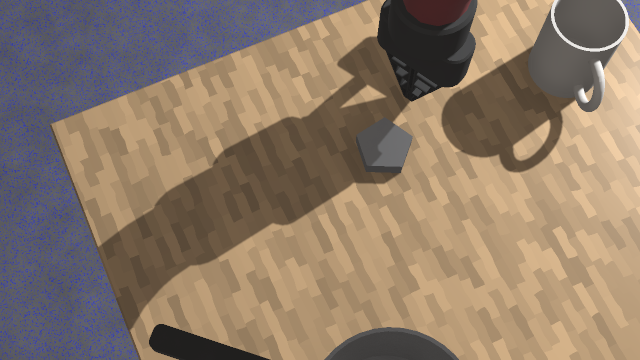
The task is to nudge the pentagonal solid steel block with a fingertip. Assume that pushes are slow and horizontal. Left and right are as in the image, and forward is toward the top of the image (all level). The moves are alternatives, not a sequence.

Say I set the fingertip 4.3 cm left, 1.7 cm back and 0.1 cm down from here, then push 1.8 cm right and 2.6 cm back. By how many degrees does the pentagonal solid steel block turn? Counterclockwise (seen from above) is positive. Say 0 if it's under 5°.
-19

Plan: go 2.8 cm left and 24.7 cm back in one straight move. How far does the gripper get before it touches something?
About 4.0 cm

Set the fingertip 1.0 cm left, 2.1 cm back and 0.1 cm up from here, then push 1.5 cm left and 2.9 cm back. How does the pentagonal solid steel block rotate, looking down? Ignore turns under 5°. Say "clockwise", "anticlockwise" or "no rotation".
no rotation

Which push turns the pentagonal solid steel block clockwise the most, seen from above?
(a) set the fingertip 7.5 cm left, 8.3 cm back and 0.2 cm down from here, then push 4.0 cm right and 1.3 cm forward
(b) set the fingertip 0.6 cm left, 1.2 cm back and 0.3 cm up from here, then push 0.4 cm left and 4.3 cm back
(b)

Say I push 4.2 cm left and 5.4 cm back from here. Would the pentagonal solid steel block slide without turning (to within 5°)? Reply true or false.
false

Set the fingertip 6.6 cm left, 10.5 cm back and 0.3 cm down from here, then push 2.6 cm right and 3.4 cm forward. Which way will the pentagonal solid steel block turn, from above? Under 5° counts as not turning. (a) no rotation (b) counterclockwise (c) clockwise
a

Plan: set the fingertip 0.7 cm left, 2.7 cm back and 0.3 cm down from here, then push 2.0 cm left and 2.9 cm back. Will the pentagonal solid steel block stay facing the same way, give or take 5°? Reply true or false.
true
